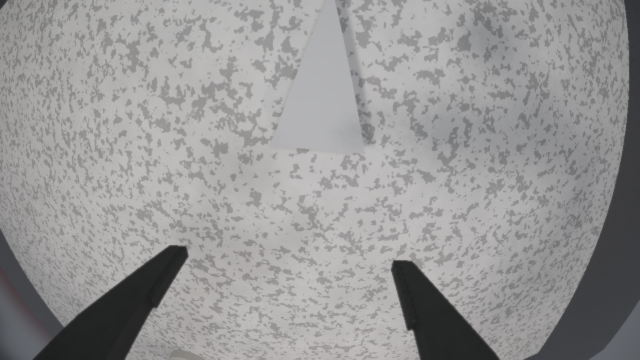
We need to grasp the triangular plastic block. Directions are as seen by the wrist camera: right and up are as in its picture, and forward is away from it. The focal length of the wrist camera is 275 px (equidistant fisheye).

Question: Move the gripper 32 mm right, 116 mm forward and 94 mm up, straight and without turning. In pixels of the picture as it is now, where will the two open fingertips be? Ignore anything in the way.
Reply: [302, 88] and [392, 93]

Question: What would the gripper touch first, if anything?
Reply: The triangular plastic block
